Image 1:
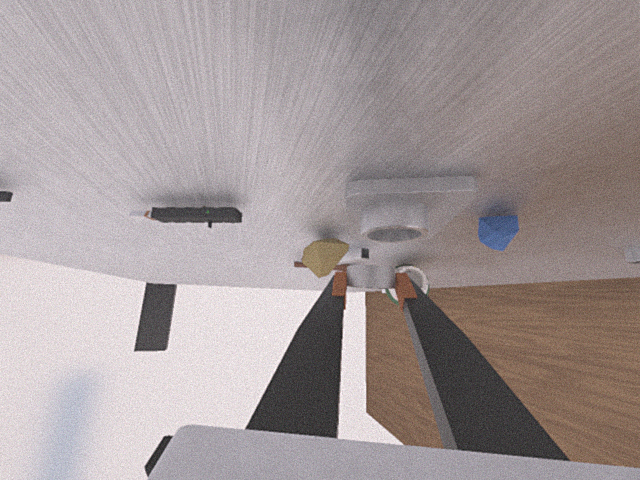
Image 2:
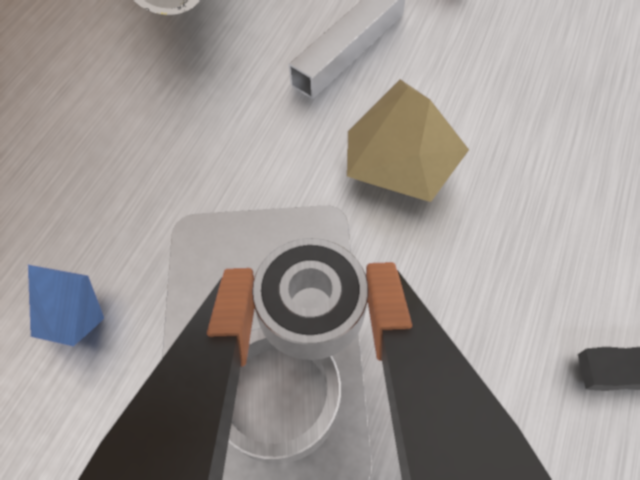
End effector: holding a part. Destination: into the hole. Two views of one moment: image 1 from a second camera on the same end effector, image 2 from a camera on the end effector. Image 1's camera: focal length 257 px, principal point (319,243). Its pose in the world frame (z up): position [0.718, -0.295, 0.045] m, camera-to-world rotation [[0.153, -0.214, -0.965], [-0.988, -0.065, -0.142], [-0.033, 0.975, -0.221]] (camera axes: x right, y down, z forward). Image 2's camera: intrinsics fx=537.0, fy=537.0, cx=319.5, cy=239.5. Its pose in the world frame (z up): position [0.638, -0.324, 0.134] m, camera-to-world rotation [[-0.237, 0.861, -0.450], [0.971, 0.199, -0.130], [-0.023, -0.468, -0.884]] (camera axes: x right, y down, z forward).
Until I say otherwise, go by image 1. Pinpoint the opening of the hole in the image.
(393,235)
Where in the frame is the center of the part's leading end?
(371,267)
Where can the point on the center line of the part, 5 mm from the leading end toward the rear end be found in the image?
(370,278)
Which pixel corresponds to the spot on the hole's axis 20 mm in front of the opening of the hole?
(394,282)
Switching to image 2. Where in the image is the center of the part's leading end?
(311,306)
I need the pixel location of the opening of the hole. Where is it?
(274,387)
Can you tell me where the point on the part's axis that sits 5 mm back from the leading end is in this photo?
(310,297)
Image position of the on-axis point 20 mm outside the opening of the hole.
(264,363)
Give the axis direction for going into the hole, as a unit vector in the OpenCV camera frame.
[0.02, 0.47, 0.88]
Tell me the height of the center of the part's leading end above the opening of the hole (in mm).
12.2
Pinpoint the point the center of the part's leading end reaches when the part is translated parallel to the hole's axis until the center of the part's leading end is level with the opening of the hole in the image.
(313,326)
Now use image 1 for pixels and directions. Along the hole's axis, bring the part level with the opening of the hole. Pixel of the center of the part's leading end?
(370,242)
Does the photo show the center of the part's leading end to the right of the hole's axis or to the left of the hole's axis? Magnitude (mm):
10.2 mm left
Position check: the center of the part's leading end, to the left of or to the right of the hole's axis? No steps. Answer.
Left
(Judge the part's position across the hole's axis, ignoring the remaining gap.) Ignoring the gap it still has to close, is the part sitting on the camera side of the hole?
No
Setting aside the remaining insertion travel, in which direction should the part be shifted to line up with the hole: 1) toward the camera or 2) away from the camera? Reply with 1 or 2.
1
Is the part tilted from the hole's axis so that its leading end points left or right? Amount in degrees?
1.7 degrees right
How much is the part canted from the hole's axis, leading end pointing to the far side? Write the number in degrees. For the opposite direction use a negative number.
-1.5
